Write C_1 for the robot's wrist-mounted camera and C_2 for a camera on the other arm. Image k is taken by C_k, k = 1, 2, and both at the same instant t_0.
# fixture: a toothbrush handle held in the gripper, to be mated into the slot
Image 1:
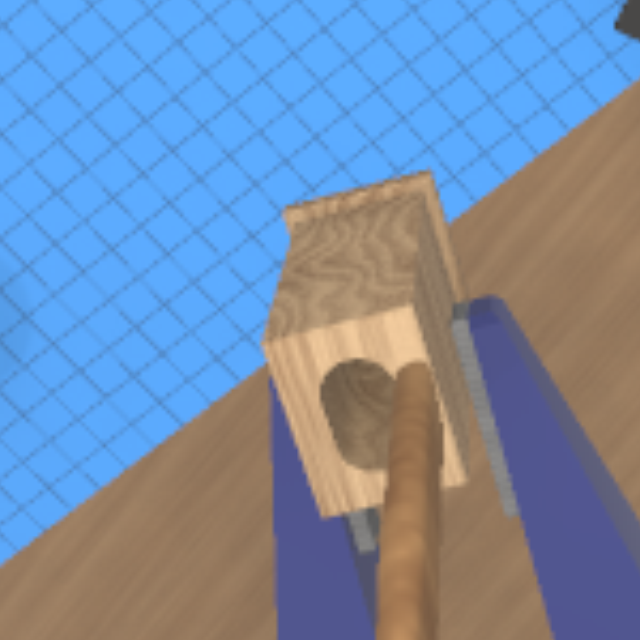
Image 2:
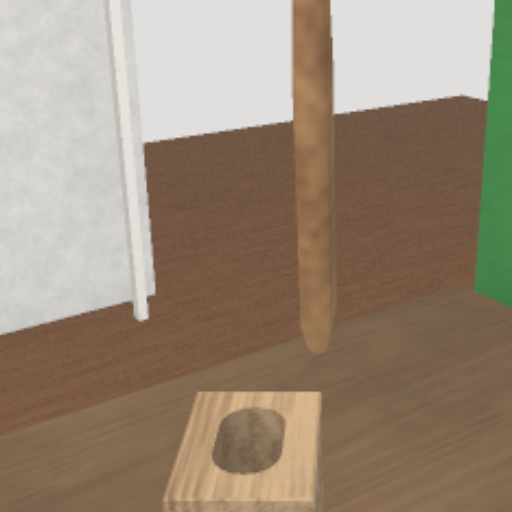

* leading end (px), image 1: (420, 384)
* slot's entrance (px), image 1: (365, 416)
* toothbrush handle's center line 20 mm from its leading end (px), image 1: (414, 494)
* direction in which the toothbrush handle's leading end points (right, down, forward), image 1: [-0.03, -0.34, 0.94]
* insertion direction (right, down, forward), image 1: [-0.02, -0.30, 0.95]
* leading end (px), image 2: (319, 341)
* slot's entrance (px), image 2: (249, 438)
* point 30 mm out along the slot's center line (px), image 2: (238, 219)
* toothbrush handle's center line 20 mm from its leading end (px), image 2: (316, 200)
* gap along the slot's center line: 10 mm
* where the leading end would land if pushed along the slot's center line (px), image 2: (320, 407)
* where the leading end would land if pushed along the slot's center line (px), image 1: (423, 340)

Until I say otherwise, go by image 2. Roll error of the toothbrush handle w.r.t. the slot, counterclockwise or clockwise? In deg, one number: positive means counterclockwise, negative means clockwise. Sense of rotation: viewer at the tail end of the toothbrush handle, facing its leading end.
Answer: -5

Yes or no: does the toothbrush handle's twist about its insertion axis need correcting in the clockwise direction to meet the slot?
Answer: No

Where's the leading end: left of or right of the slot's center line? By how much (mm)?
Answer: 10 mm right

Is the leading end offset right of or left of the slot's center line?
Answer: right

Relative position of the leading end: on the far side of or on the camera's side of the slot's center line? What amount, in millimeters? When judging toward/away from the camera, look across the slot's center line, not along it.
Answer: 7 mm to the far side

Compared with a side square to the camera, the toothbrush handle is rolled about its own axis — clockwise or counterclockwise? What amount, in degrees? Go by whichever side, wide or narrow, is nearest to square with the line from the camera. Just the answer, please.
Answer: 8° clockwise

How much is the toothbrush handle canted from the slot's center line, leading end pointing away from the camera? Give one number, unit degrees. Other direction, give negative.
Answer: 2

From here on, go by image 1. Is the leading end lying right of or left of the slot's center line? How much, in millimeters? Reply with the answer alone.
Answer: 6 mm right
